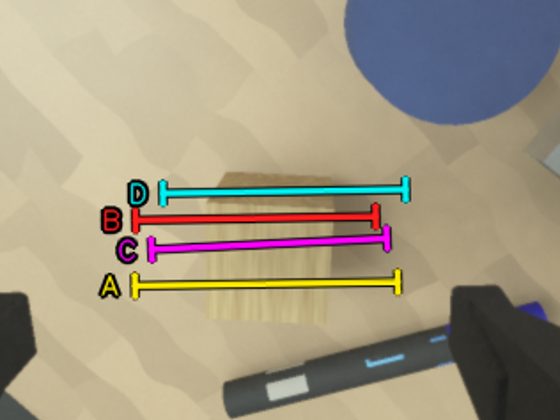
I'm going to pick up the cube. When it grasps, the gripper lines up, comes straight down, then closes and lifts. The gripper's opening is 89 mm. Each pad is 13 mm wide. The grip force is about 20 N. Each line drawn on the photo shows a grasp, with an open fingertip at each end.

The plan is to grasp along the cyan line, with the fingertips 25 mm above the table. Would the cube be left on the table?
No.
